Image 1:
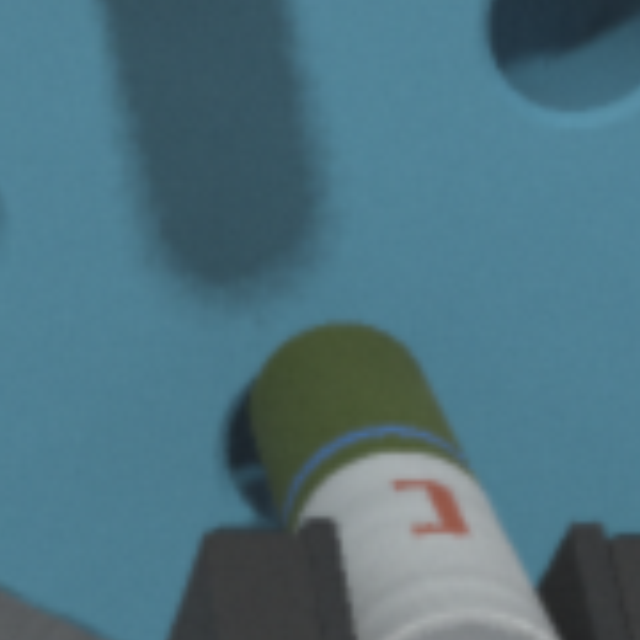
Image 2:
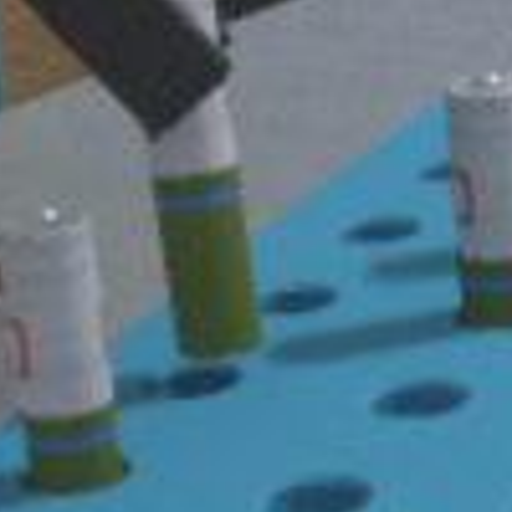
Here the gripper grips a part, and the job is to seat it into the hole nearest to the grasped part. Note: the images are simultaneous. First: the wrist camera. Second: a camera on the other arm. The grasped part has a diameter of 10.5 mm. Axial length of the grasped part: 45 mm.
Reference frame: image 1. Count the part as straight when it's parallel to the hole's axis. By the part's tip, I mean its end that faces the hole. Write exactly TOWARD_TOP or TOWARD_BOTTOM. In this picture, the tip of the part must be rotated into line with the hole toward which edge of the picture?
TOWARD_BOTTOM

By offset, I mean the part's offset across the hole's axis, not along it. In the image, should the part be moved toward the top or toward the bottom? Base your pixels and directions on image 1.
Bottom

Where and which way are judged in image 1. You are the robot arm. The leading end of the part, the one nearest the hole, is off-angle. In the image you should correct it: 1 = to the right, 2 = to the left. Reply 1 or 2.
2
